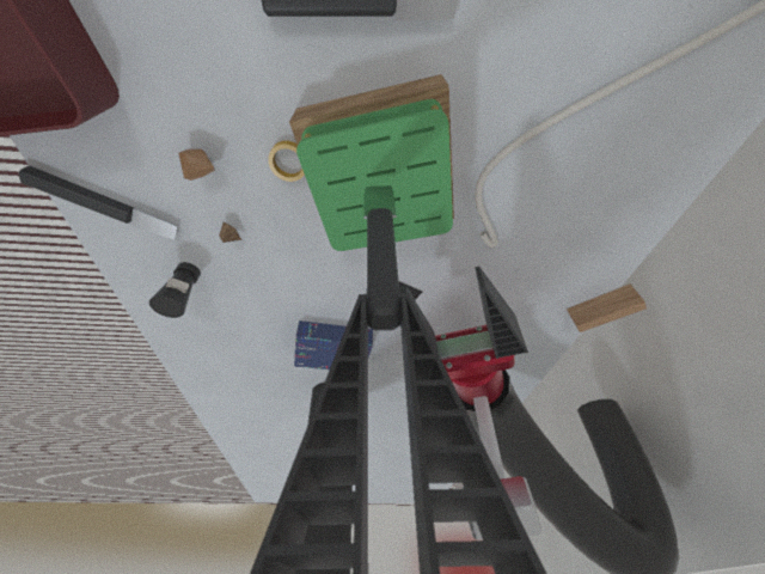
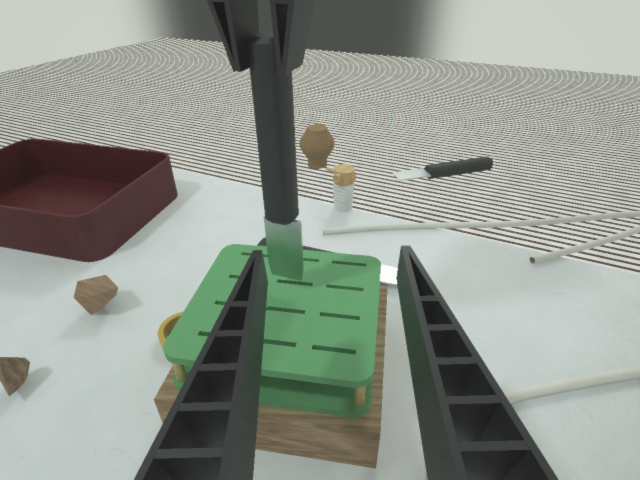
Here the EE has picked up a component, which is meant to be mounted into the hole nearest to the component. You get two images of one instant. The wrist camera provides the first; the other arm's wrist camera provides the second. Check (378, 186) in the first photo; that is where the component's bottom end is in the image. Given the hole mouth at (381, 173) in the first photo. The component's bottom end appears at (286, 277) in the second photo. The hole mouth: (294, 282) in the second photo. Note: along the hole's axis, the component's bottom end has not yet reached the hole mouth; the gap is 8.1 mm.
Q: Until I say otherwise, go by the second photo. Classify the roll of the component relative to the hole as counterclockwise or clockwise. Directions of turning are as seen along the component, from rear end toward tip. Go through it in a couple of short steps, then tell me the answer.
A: Across its tip, its midline runs from (272, 273) to (301, 280)
Matched to the hole, that would run from (271, 275) to (302, 278)
So it's rolled about 10° clockwise
Answer: clockwise

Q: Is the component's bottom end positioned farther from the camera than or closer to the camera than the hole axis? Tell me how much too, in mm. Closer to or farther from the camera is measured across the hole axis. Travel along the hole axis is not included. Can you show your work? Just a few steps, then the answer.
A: The second photo: tip at (286, 277), hole at (294, 282)
The first photo: tip at (378, 186), hole at (381, 173)
Let g be the gap along the axis, d the offset away from the second photo's camera, and s the offset to the right in the second photo
s ≈ -4.2 mm
In the second photo it looks 3.3 mm out along the axis: 0.76 g + 0.64 d + 0.01 s = 3.3
In the first photo it looks 8.6 mm out along the axis: 0.42 g - 0.83 d - 0.35 s = 8.6
Solving: g = 8.2 mm, d = -4.5 mm
Answer: closer, 4.5 mm

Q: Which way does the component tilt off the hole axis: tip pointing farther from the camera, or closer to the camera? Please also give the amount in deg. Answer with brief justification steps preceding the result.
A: If it were straight, the component would be seen about 51° from end-on
It's seen about 50° from end-on
Its rear end leans 51 - 50 = 1° closer to the camera, so its tip points farther from the camera
Answer: farther, 1 degree

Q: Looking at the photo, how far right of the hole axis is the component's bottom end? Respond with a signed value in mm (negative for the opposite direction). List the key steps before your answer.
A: Tip at (286, 277), hole at (294, 282)
Gap along the axis ≈ 8.1 mm
Pushed straight in, it lands at (287, 288)
Its miss has a component of 7.4 px left
Scale that way ≈ 1.79 px/mm
Offset = 7.4 / 1.79 = 4.1 mm
Answer: -4.1

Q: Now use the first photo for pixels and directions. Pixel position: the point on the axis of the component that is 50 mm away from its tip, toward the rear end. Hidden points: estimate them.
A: (380, 228)

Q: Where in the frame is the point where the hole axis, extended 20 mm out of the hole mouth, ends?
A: (381, 186)

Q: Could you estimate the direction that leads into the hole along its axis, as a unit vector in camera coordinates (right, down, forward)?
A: [-0.01, -0.70, 0.72]

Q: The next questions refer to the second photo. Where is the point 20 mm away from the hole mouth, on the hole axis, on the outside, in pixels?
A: (293, 254)

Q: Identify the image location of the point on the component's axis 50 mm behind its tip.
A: (280, 196)

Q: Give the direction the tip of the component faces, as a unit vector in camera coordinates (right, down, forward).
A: [0.01, 0.82, 0.58]

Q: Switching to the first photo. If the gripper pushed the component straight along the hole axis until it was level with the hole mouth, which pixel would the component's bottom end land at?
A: (378, 181)

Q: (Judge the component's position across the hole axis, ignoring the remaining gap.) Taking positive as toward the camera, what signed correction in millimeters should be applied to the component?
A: +5.7 mm

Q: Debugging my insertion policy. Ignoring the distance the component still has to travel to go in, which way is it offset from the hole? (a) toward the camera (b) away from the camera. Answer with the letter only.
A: b
